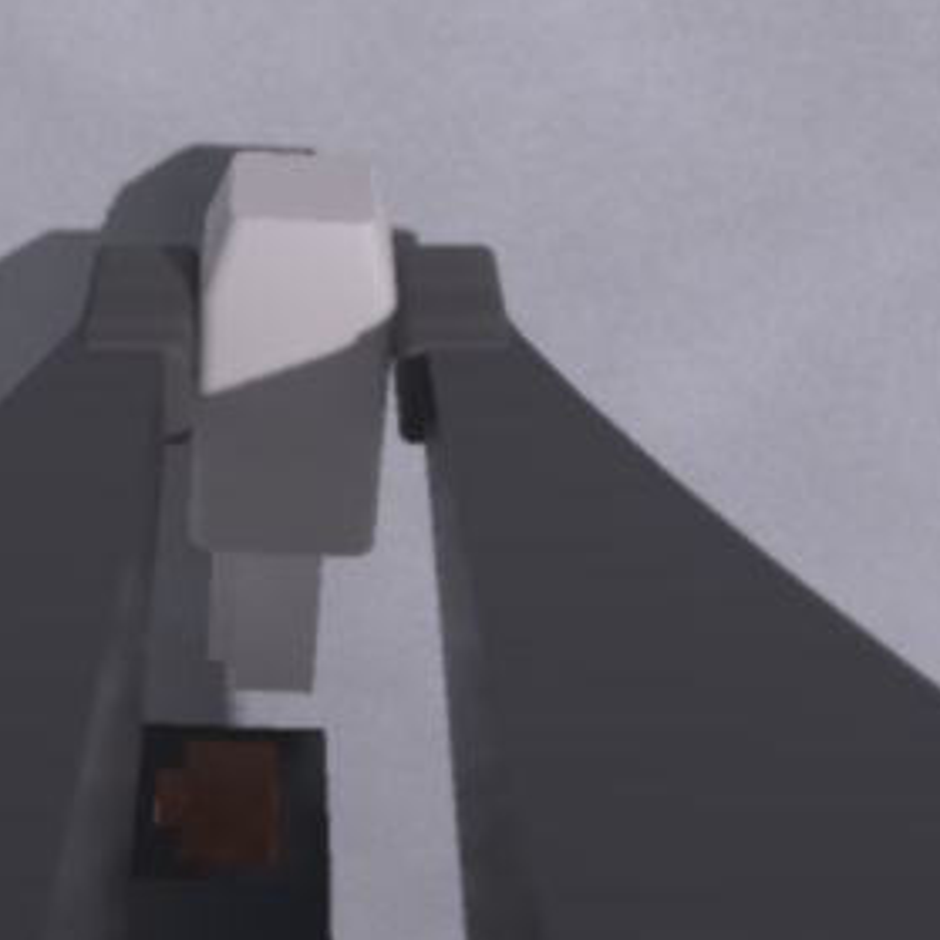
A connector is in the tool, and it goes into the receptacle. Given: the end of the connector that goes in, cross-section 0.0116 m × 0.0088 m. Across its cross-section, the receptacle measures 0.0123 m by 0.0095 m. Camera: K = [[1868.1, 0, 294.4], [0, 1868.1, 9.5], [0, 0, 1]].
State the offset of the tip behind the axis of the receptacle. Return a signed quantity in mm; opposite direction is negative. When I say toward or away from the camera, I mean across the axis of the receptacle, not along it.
14.0
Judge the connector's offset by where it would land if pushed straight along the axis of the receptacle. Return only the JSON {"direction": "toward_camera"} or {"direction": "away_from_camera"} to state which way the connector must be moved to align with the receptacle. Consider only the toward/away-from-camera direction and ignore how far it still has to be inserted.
{"direction": "toward_camera"}
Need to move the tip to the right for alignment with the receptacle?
No
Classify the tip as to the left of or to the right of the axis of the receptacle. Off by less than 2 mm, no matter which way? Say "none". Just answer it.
Right
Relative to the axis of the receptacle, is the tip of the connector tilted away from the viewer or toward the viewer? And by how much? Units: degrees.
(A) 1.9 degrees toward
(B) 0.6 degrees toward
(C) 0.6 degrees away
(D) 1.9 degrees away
D
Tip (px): (273, 644)
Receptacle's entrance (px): (230, 798)
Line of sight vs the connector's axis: 48.2 degrees
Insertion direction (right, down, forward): [-0.06, 0.93, 0.36]
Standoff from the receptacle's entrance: 3.5 mm
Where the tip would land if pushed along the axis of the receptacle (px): (271, 677)
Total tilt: 1.9 degrees
